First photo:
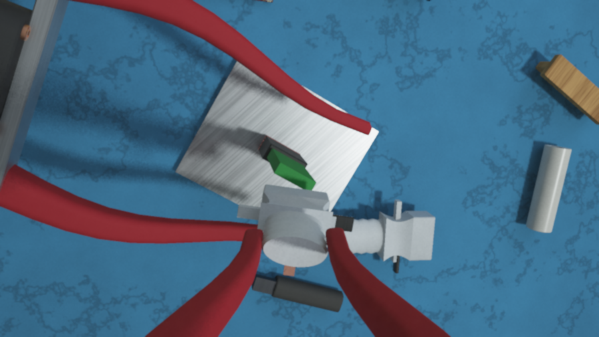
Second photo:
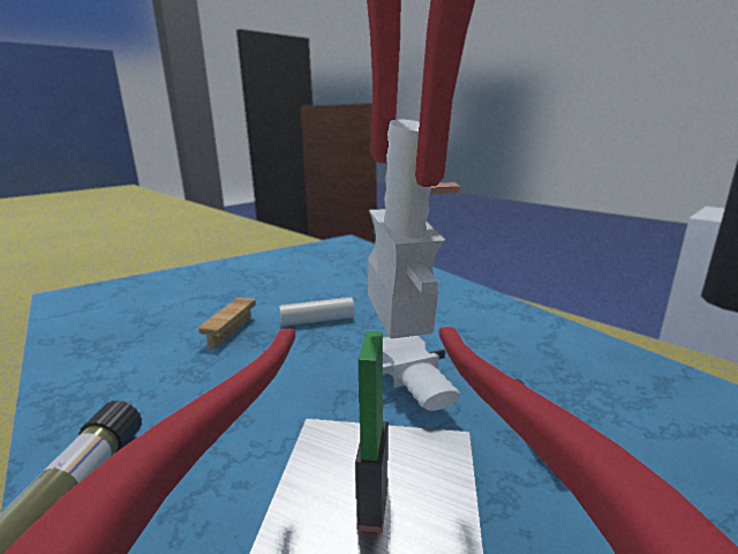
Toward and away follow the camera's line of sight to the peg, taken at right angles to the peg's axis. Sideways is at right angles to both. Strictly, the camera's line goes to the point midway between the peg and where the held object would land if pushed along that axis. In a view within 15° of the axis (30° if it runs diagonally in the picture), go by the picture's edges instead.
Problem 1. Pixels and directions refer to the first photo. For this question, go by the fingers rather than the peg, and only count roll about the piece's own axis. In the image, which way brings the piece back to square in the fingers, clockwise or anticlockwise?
anticlockwise
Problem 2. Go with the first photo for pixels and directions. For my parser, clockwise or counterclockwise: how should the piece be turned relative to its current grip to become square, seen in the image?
counterclockwise
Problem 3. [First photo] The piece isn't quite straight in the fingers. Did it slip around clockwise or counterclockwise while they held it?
It slipped around clockwise, 9 degrees.
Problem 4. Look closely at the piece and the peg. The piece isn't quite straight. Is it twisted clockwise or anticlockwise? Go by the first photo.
anticlockwise
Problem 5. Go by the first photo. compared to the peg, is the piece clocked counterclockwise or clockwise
counterclockwise
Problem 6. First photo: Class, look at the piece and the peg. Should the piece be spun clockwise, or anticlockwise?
clockwise
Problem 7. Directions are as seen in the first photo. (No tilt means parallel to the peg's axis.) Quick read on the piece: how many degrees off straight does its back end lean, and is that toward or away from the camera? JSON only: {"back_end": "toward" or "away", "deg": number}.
{"back_end": "toward", "deg": 4}
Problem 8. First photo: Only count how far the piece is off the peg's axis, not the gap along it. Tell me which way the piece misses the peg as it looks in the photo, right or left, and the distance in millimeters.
Left, 5.4 millimeters
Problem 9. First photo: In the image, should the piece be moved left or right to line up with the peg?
Right
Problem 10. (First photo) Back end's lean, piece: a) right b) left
b
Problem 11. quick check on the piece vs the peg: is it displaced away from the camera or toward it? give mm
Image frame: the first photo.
away from the camera, 6.2 mm
